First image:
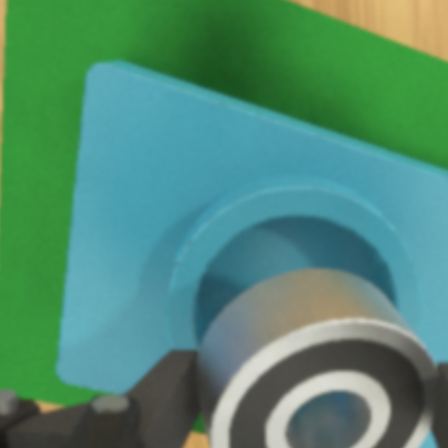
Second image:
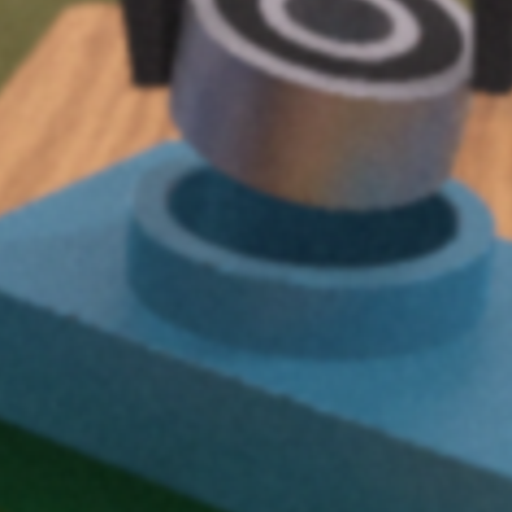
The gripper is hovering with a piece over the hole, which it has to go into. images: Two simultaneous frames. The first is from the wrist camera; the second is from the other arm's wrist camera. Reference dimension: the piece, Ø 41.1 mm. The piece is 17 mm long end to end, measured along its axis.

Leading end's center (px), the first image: (301, 369)
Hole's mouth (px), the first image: (295, 322)
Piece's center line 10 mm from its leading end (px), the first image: (316, 400)
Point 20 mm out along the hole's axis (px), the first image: (306, 366)
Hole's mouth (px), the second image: (313, 206)
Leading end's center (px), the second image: (313, 124)
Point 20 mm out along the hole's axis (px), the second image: (324, 72)
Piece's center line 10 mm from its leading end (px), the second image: (328, 62)
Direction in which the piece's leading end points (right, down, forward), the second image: [-0.16, 0.82, 0.55]
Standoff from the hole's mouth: 13.5 mm
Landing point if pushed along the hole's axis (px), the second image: (305, 215)
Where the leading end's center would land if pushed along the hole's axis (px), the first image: (294, 339)
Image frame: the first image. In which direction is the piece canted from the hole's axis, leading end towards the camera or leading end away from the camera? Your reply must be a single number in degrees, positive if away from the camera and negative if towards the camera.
-9.9
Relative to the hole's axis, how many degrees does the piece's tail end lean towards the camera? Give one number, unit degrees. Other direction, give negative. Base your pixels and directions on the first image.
-9.9
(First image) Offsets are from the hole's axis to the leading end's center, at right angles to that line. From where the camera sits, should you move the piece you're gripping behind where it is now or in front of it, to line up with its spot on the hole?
In front
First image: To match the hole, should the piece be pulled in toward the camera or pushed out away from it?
Pulled in
